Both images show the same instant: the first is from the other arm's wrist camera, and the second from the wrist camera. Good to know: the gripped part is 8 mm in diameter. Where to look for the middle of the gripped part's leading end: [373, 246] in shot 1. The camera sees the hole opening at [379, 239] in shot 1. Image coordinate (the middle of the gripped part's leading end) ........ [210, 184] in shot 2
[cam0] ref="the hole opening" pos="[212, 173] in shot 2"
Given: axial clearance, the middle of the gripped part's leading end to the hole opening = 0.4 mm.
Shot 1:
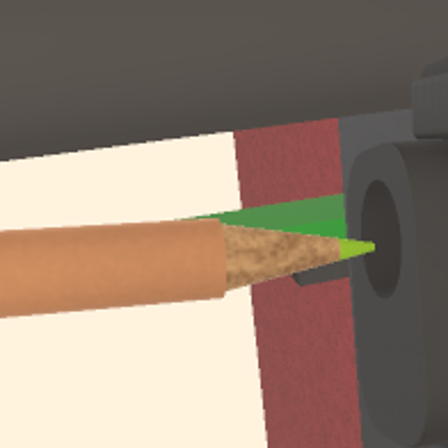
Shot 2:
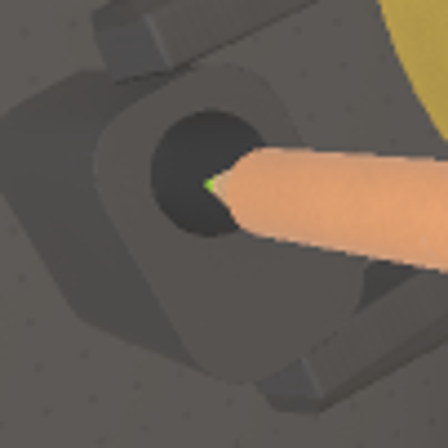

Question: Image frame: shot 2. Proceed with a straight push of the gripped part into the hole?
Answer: Yes. It's lined up and straight, so push it straight in.
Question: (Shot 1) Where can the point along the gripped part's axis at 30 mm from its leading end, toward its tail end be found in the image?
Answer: [70, 269]
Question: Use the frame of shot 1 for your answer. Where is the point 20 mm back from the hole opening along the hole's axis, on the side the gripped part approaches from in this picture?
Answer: [184, 253]
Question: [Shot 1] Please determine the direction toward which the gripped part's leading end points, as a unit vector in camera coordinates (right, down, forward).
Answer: [0.93, -0.06, 0.35]
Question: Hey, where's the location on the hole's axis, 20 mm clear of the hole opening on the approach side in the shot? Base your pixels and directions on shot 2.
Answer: [286, 182]
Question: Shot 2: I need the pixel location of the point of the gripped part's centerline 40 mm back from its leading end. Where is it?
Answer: [375, 206]
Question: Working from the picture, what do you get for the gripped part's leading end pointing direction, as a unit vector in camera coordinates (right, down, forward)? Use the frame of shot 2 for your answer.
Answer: [-0.53, -0.04, 0.85]
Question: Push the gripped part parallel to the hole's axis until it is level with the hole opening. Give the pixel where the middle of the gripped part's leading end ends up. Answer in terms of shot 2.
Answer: [208, 184]
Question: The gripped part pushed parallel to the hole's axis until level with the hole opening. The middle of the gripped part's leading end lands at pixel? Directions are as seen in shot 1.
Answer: [377, 246]
